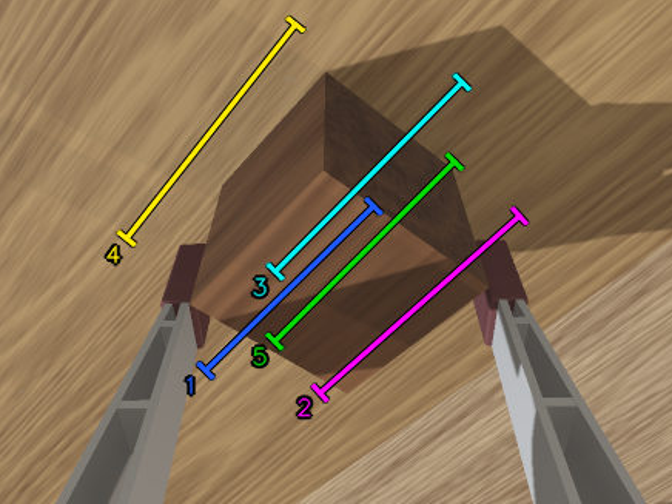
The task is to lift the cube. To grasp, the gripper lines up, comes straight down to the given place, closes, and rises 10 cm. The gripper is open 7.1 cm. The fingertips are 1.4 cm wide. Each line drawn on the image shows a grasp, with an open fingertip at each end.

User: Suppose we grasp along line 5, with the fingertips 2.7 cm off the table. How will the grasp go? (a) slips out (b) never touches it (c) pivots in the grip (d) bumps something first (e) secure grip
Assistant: e
